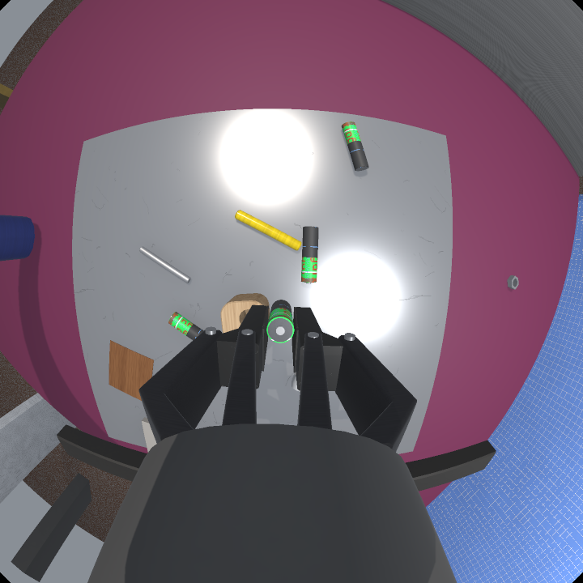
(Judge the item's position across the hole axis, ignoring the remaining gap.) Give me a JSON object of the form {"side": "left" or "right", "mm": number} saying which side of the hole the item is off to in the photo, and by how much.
{"side": "right", "mm": 27}

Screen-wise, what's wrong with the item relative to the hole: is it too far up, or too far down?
It's too far up on the screen.
